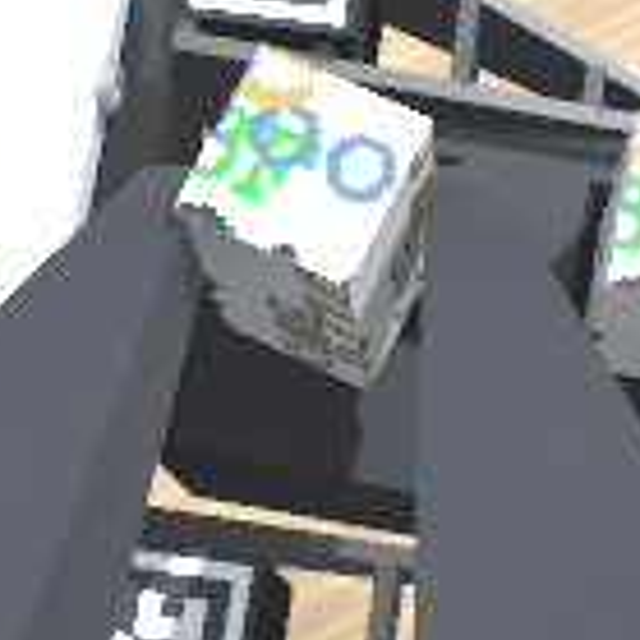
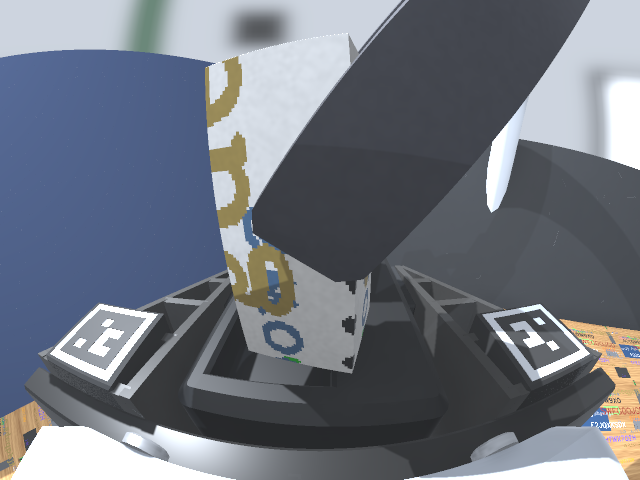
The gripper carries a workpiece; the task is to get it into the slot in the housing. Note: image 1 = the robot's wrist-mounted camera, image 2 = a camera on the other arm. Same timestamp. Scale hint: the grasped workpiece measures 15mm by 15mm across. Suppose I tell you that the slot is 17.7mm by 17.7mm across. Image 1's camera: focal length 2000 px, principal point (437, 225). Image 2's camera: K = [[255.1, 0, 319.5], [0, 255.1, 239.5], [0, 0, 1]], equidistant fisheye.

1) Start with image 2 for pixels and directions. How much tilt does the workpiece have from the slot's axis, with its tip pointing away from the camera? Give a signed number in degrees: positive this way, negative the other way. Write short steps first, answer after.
Tip at (314, 328)
30 mm back along its center line: (300, 116)
If it were straight, that would be at (312, 116)
The difference has a component of 0.4 px towards the camera
At about 1.29 px/mm, that's 0.4 / 1.29 = 0.3 mm
Its tail end leans asin(0.3 / 30) = 1° that way, so its tip points away from the camera
=> +1
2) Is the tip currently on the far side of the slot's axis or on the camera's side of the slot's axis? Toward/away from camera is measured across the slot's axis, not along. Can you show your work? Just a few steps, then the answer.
Image 2: tip at (314, 328), slot at (277, 338)
Image 1: tip at (332, 288), slot at (347, 234)
Let g be the gap along the axis, d the offset away from image 2's camera, and s the offset to the right in image 2
s ≈ 6.0 mm
In image 2 it looks 0.9 mm out along the axis: 0.75 g + 0.66 d - 0.06 s = 0.9
In image 1 it looks -2.4 mm across the axis (right is positive): 0.98 d - 0.2 s = -2.4
Solving: g = 2.8 mm, d = -1.2 mm
=> Camera's side
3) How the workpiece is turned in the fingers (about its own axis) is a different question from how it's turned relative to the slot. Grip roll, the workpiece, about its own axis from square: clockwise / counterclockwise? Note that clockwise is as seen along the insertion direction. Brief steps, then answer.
Across its tip, its midline runs from (271, 320) to (362, 335)
Square in the fingers, that would run from (266, 333) to (361, 322)
So it's rolled about 25° clockwise
=> Clockwise
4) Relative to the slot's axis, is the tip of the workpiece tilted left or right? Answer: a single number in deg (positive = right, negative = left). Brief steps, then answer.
Tip at (314, 328)
30 mm back along its center line: (300, 116)
If it were straight, that would be at (312, 116)
The difference has a component of 12.9 px left
At about 8.56 px/mm, that's 12.9 / 8.56 = 1.5 mm
Its tail end leans asin(1.5 / 30) = 3° that way, so its tip points right
=> +3
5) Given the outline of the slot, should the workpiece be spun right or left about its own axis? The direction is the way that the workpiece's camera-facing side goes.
Right
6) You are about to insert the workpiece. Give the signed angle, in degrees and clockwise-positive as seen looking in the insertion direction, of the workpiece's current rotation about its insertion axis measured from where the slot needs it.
+15°
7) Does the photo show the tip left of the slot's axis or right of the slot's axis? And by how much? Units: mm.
Right, 6.0 mm
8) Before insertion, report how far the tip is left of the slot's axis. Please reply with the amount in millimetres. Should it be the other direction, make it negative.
-6.0
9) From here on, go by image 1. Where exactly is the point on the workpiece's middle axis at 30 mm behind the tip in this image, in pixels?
(309, 188)
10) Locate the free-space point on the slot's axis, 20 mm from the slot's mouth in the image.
(337, 178)
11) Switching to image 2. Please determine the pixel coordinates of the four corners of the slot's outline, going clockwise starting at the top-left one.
(241, 305), (331, 309), (331, 383), (208, 371)
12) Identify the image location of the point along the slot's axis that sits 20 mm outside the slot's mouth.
(266, 218)
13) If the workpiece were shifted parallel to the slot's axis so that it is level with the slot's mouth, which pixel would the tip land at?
(314, 341)
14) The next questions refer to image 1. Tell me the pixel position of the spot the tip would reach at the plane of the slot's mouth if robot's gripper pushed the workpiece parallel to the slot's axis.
(333, 294)
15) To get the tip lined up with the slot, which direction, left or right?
Right
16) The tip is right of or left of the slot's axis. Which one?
Left
